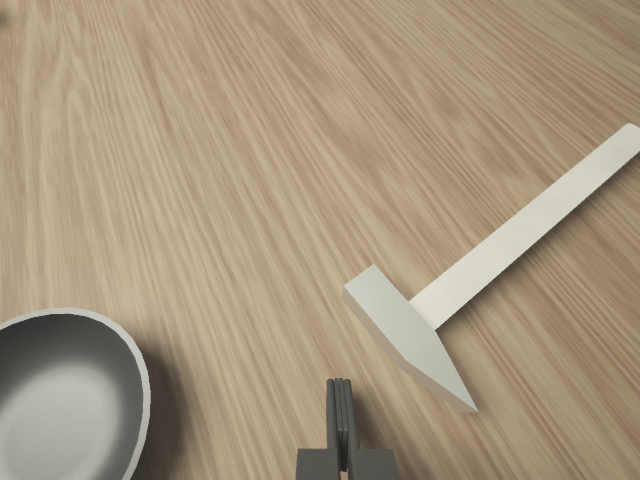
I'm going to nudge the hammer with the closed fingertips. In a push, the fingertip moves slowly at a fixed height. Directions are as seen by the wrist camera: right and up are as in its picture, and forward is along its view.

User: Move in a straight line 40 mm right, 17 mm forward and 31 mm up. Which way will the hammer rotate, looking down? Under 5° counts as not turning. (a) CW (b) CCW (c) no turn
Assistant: c

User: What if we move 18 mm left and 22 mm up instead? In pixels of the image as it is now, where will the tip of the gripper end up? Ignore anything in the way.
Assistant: (301, 350)

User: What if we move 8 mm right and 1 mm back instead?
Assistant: (354, 397)

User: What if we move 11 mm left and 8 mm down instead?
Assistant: (314, 412)

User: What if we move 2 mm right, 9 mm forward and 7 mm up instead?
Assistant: (341, 373)
